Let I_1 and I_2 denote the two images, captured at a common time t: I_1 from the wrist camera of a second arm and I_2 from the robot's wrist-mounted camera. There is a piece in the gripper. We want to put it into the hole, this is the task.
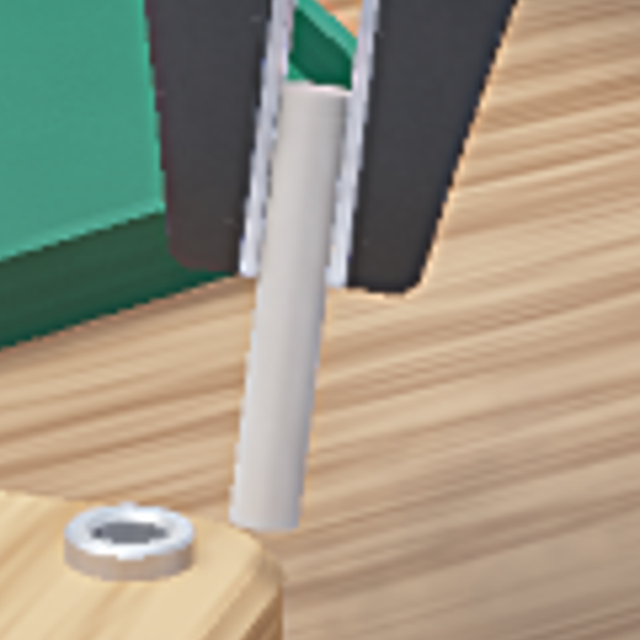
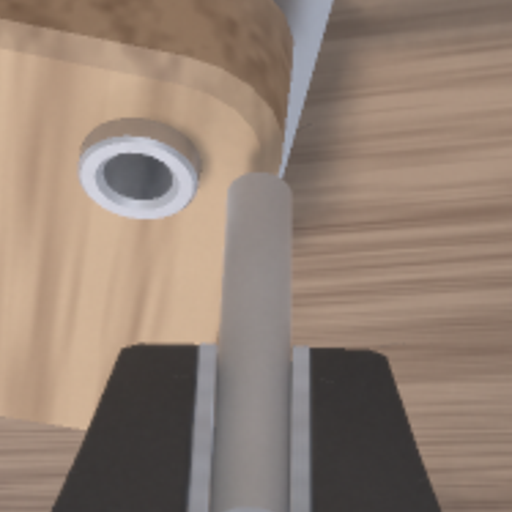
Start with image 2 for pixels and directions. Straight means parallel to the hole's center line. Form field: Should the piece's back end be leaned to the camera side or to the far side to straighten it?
The back end should be leaned 7° to the far side.
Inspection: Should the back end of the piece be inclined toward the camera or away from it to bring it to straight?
The back end should be inclined 7° away from the camera.
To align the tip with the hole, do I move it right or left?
left
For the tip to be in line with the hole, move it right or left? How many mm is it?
left, 11 mm
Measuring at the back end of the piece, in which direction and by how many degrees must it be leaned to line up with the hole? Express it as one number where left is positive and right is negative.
+3°
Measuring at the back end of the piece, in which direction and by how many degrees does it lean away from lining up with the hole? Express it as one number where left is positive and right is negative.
-3°
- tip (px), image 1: (264, 521)
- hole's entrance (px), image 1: (130, 527)
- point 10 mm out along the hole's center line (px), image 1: (133, 412)
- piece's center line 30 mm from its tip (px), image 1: (307, 166)
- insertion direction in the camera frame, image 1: [-0.06, 0.97, 0.24]
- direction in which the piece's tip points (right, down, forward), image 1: [-0.13, 0.98, 0.13]
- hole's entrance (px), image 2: (137, 181)
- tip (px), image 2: (259, 196)
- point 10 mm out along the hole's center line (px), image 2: (120, 267)
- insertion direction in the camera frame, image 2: [0.05, -0.76, 0.65]
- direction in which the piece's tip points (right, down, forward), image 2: [-0.03, -0.69, 0.73]
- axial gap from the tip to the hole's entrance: 1 mm
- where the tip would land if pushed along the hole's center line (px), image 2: (260, 187)
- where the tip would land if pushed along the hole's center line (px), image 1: (263, 534)
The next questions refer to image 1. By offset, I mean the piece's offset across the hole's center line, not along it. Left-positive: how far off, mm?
-11 mm
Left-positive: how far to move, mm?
11 mm
